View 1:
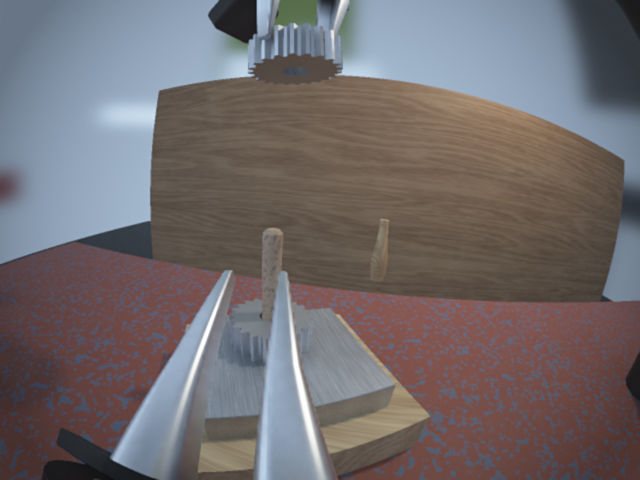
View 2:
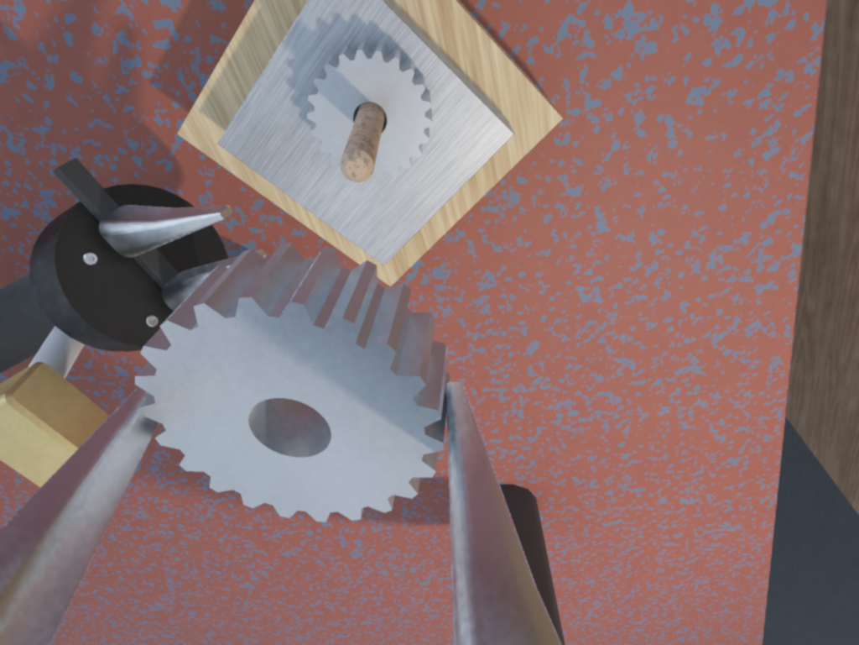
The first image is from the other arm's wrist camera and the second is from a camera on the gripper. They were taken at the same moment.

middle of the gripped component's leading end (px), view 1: (295, 71)
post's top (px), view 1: (273, 229)
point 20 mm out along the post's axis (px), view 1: (275, 190)
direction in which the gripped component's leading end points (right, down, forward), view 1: [0.02, 0.96, 0.29]
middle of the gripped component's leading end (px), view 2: (318, 363)
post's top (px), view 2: (356, 168)
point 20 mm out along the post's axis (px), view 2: (348, 195)
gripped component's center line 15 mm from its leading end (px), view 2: (292, 422)
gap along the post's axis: 83.7 mm
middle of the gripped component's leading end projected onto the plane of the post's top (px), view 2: (362, 183)
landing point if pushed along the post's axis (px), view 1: (282, 230)
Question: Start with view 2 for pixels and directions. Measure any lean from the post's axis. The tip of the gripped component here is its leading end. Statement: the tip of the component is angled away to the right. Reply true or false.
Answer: true
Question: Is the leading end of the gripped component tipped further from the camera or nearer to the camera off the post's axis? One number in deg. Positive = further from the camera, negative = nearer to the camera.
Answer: 1
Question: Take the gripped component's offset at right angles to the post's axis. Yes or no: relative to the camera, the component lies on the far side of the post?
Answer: Yes
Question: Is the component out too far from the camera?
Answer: Yes
